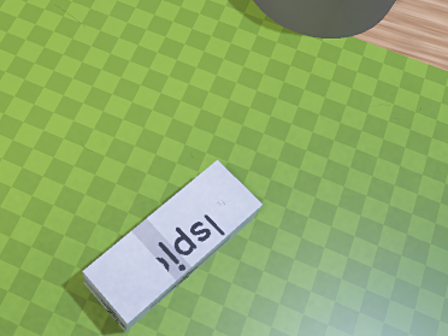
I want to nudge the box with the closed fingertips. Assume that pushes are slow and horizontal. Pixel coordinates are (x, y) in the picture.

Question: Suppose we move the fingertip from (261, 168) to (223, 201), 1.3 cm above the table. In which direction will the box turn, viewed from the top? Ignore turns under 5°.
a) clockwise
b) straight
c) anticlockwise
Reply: b
